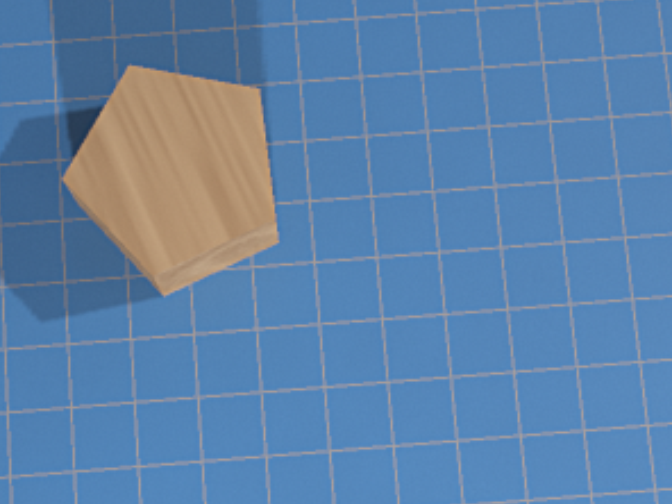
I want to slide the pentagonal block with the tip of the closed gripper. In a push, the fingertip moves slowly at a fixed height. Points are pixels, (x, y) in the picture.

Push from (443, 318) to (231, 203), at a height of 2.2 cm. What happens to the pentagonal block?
It slides along with almost no turn.
